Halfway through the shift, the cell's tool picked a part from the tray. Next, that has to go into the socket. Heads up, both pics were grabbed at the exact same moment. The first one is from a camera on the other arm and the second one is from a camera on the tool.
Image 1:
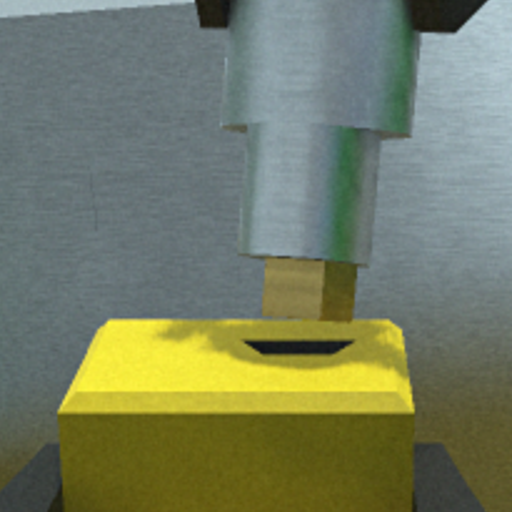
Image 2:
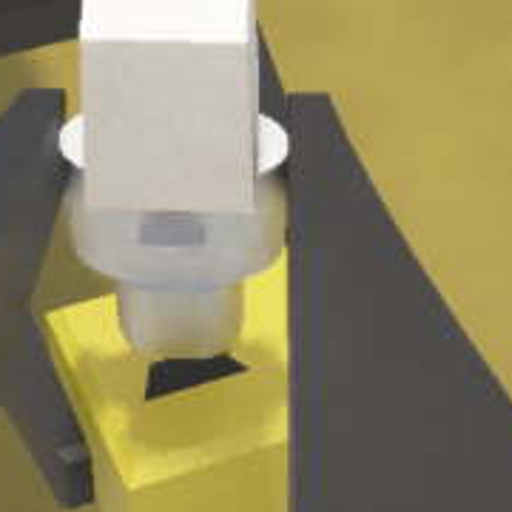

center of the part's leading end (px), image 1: (298, 318)
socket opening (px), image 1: (298, 347)
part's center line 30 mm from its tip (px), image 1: (322, 32)
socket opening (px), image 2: (189, 369)
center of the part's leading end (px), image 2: (182, 336)
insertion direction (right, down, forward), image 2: [0.02, 0.79, 0.62]
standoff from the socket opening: 3.7 mm
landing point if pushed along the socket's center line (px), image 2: (183, 360)
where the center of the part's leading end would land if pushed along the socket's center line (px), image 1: (298, 351)
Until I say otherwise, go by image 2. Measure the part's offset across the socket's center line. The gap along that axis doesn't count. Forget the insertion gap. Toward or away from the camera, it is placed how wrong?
Too far away from the camera
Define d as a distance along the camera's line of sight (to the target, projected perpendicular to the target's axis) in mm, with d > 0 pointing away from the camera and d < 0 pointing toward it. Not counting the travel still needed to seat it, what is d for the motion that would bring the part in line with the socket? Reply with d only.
-1.6
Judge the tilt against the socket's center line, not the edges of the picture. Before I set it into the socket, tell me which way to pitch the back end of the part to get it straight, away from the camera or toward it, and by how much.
Away from the camera by 17.2°
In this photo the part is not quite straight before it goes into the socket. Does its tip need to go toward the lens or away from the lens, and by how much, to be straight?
Toward the lens, 17.2°
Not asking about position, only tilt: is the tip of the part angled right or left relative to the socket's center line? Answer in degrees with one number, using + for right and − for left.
-0.4
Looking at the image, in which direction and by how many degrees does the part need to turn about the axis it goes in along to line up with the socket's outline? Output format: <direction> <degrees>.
counterclockwise 23.6
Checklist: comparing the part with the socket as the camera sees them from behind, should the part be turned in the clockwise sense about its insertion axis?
No
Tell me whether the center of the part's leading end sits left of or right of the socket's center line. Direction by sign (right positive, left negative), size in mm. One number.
-0.6
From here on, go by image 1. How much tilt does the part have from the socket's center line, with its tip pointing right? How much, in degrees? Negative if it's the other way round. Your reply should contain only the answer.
-5.3
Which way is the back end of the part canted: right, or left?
It's canted right.
